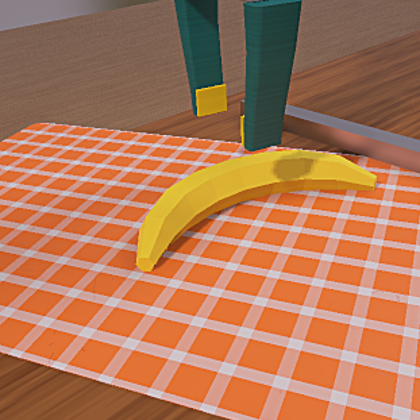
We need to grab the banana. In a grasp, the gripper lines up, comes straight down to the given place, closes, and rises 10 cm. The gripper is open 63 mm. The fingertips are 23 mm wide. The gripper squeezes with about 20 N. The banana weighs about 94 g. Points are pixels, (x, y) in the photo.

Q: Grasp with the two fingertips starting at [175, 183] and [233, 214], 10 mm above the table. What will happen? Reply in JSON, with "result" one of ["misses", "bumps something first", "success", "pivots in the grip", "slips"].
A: {"result": "success"}
